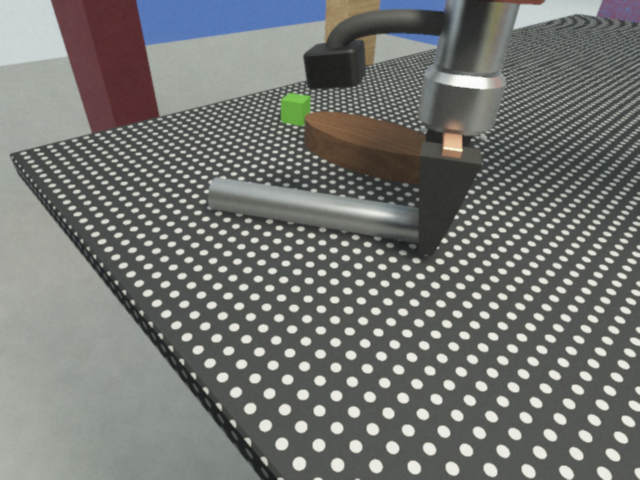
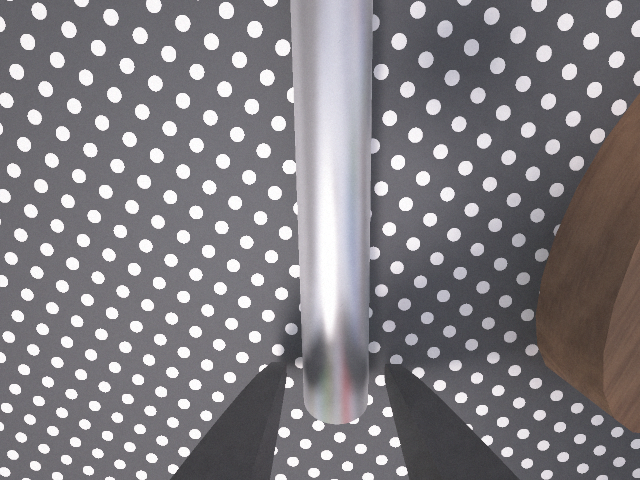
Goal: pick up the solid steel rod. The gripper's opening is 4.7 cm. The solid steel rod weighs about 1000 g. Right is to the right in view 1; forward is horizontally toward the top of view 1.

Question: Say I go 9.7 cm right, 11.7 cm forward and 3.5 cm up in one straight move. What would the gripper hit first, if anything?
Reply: The solid steel rod
